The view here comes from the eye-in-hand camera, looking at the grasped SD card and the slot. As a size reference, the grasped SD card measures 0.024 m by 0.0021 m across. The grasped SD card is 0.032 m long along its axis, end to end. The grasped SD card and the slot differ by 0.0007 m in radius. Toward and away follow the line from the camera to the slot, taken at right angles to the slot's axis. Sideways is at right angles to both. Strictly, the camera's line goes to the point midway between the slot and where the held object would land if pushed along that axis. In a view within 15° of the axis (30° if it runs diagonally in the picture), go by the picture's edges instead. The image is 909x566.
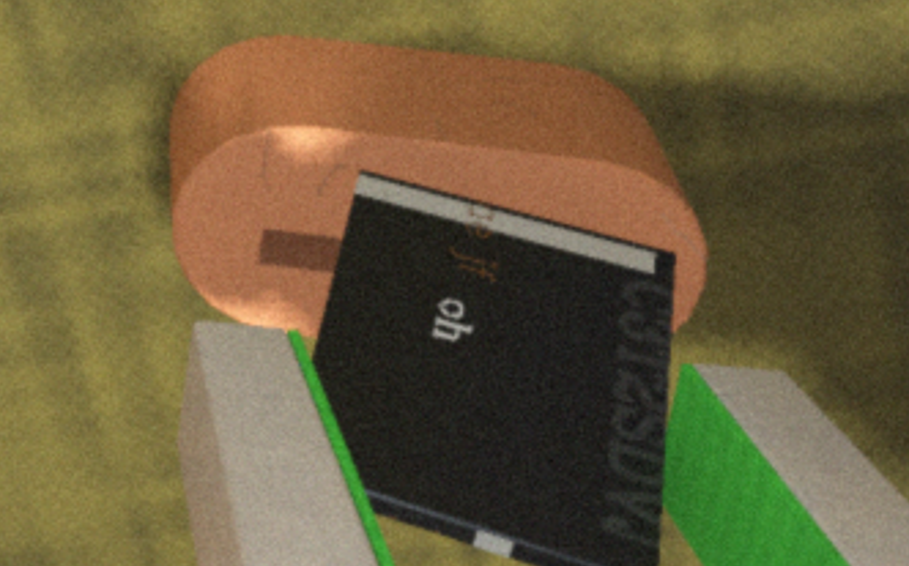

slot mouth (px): (412, 267)
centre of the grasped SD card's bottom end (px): (511, 217)
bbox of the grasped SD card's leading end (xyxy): [356, 167, 676, 270]
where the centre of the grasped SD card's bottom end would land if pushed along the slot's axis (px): (497, 176)
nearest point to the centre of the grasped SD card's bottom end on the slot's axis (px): (423, 310)
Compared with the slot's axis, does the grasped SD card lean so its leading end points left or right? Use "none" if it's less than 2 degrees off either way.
right
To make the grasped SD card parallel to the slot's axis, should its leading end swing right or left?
left
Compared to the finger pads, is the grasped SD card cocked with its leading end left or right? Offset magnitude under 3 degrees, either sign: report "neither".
right
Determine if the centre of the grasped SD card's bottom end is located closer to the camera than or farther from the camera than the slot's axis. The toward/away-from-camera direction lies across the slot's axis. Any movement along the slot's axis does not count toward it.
closer
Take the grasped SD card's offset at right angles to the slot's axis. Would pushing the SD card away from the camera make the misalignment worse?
No
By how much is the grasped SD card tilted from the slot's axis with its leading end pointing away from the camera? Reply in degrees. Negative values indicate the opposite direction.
-7
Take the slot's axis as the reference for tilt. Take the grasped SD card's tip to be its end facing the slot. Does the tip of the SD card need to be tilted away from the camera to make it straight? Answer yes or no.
yes
